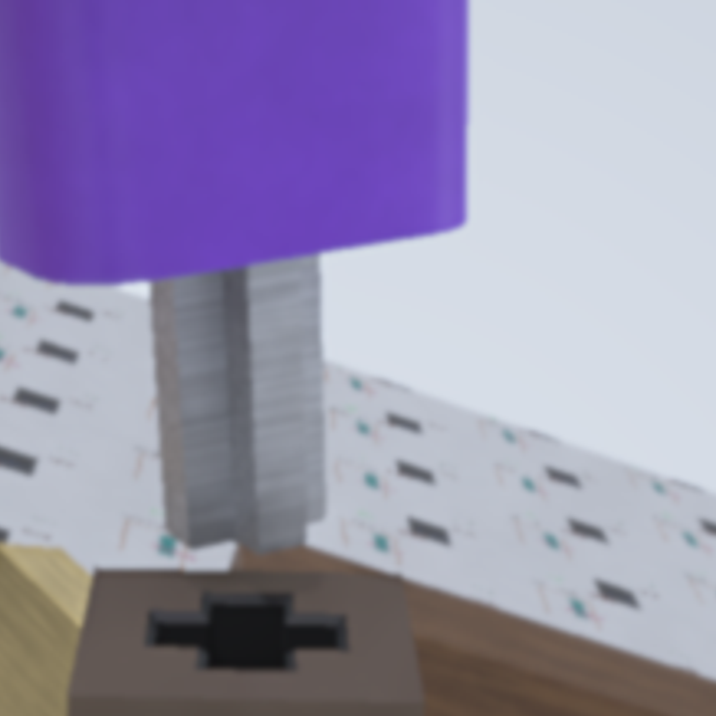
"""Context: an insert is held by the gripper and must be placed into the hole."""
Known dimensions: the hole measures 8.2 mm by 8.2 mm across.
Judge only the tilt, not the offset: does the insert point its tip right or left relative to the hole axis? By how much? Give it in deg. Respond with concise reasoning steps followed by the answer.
Tip at (246, 528)
20 mm back along its center line: (226, 70)
If it were straight, that would be at (255, 69)
The difference has a component of 29.3 px left
At about 24.07 px/mm, that's 29.3 / 24.07 = 1.2 mm
Its rear end leans asin(1.2 / 20) = 3° that way, so its tip points right
=> 3° right
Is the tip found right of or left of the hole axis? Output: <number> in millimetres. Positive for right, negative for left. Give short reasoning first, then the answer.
Tip at (246, 528), hole at (247, 630)
Gap along the axis ≈ 2.8 mm
Pushed straight in, it lands at (245, 584)
Its miss has a component of 2.6 px left
Scale that way ≈ 21.77 px/mm
Offset = 2.6 / 21.77 = 0.1 mm
=> -0.1
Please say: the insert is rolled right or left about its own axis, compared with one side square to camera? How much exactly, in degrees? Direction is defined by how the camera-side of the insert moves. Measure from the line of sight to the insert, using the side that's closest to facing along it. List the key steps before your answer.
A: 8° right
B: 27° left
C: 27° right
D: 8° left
Across its tip, its midline runs from (177, 543) to (313, 513)
Square to the camera, that would run from (169, 531) to (323, 524)
So it's rolled about 27° right
=> C
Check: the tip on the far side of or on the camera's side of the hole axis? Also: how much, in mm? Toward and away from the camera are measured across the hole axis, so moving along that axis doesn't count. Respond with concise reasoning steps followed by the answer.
Tip at (246, 528), hole at (247, 630)
Gap along the axis ≈ 2.8 mm
Pushed straight in, it lands at (245, 584)
Its miss has a component of 46.0 px away from the camera
Scale that way ≈ 8.22 px/mm
Offset = 46.0 / 8.22 = 5.6 mm
=> 5.6 mm to the far side
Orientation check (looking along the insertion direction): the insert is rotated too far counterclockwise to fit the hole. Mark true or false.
True
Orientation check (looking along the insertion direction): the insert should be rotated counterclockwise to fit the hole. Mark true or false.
False
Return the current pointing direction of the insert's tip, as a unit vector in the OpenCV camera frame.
[0.04, 0.88, 0.48]
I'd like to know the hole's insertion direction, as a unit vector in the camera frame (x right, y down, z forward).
[-0.02, 0.88, 0.48]
